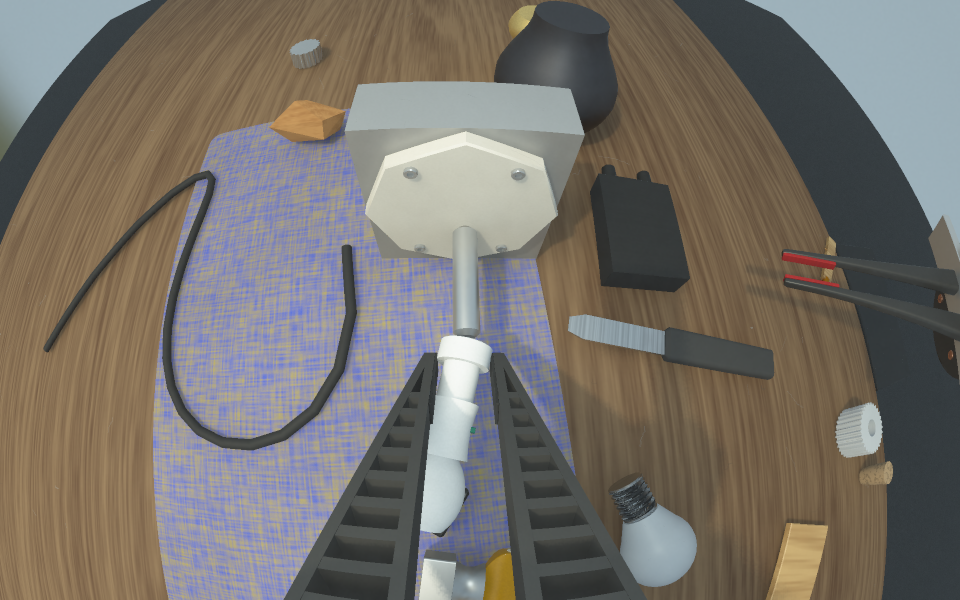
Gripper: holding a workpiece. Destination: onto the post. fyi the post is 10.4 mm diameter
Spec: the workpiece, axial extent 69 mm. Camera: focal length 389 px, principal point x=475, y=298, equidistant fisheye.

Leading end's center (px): x=466, y=345
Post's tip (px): x=466, y=337
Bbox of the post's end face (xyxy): [458, 334, 475, 339]
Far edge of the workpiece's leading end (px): x=466, y=352
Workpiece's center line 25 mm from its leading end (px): x=452, y=410
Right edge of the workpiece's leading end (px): x=492, y=350
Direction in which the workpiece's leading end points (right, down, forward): [0.20, -0.89, 0.40]
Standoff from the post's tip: 3 mm
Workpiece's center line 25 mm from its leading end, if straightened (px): x=468, y=411

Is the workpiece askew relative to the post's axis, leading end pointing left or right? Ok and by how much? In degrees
Right, 13°

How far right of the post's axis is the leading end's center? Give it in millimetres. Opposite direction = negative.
0

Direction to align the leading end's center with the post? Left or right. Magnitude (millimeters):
0 mm
